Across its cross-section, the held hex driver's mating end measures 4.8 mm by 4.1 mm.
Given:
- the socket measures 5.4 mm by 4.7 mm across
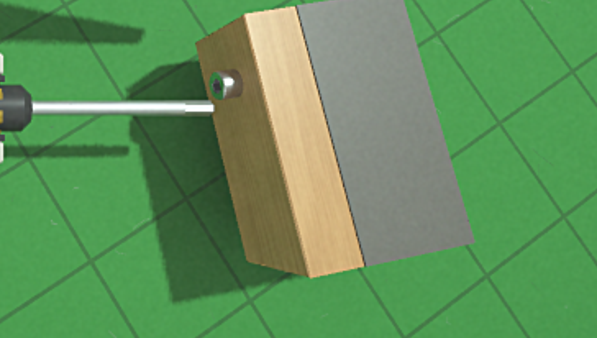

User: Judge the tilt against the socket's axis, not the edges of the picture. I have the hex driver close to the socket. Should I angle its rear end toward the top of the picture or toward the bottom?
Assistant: Bottom

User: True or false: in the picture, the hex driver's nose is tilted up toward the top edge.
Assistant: False

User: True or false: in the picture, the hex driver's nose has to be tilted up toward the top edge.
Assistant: True

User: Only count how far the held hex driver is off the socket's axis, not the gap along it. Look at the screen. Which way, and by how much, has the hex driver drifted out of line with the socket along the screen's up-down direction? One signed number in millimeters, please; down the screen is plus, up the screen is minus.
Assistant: +7.0 mm
